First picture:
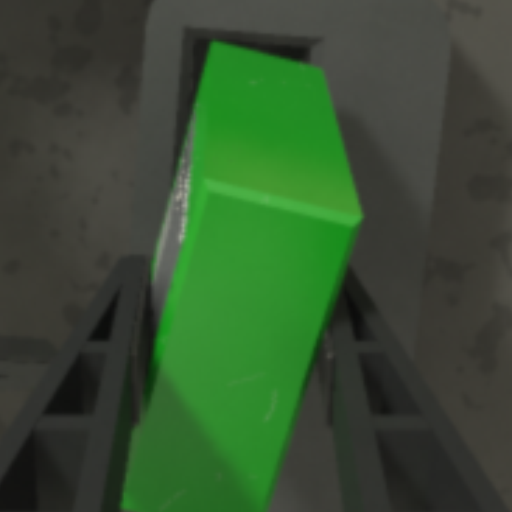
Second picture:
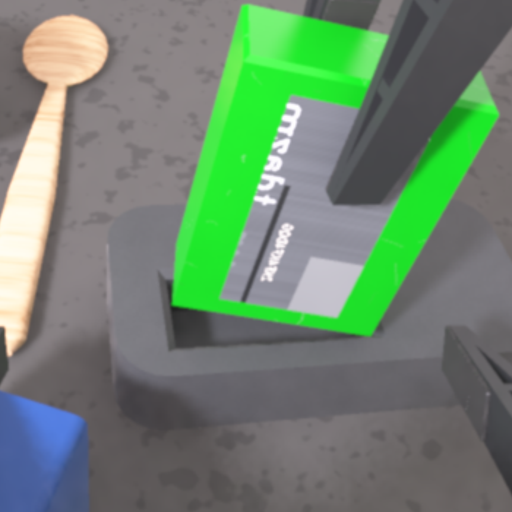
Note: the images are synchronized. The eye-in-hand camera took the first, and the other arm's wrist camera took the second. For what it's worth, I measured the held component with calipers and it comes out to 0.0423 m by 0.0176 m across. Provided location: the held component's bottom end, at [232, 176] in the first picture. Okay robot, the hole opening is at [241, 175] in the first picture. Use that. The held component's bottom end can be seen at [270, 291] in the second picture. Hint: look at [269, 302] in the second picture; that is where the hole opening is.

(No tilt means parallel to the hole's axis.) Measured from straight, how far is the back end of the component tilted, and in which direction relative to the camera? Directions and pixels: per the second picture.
3°, away from the camera

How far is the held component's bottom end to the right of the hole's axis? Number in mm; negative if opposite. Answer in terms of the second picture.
-0.4

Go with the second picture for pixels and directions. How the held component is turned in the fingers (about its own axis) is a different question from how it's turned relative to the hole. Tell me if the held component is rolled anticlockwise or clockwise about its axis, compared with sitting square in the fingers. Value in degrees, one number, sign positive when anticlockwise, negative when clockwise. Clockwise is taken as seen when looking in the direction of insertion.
-15

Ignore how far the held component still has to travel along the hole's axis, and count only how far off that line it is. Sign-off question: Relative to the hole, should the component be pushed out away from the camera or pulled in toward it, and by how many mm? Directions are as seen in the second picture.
Out away from the camera, 1.9 mm

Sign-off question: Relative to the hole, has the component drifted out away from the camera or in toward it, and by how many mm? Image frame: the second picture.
In toward the camera, 1.9 mm

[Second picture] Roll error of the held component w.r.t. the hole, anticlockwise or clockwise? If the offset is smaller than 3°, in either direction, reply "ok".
Clockwise

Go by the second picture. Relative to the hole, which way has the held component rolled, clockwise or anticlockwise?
Clockwise

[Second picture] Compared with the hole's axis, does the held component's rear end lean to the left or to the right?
Right

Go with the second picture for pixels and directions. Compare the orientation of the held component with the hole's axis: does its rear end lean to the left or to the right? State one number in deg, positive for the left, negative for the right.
-6

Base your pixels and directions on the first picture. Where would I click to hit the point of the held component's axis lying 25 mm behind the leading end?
[232, 241]

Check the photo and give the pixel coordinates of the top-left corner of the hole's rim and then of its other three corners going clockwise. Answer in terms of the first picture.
[194, 38], [312, 48], [286, 306], [173, 297]

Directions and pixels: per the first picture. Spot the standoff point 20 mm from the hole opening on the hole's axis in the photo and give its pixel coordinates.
[243, 208]

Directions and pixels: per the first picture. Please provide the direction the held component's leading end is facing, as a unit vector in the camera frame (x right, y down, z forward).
[0.00, -0.30, 0.95]

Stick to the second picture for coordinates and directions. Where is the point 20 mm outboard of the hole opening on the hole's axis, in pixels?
[285, 239]

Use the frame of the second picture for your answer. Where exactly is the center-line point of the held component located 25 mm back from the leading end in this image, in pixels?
[305, 207]

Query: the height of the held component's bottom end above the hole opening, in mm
5.6

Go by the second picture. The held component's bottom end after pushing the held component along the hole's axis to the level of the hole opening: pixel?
[266, 308]

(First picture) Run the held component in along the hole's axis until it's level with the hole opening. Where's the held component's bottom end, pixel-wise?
[231, 168]
